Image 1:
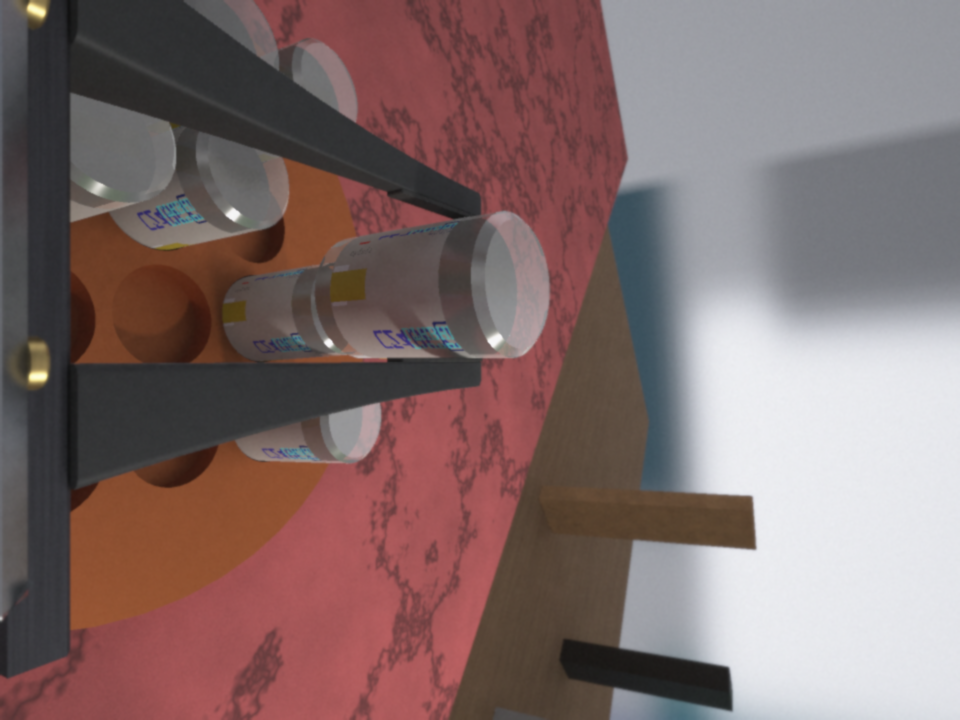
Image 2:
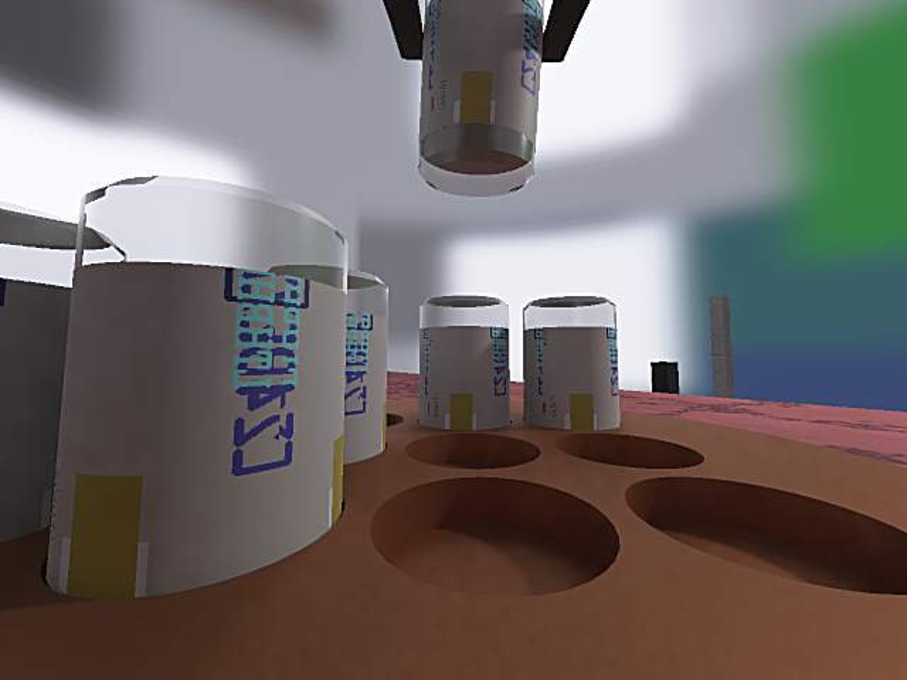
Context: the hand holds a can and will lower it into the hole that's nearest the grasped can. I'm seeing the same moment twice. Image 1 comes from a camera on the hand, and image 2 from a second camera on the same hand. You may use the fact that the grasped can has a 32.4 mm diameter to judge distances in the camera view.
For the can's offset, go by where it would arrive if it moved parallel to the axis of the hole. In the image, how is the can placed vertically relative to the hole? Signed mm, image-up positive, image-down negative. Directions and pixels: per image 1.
-2.2 mm
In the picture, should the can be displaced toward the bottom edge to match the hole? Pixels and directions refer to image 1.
No
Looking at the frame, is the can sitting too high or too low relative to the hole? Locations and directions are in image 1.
Too low
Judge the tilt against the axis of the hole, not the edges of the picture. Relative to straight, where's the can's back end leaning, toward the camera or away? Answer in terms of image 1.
It's leaning toward the camera.
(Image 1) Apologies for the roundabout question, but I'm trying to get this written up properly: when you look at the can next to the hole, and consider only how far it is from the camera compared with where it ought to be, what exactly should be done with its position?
Move it closer to the camera
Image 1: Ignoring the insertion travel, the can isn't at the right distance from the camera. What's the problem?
It's too far from the camera.
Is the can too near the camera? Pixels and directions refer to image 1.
No
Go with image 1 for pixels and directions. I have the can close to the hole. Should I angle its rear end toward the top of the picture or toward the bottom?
Top
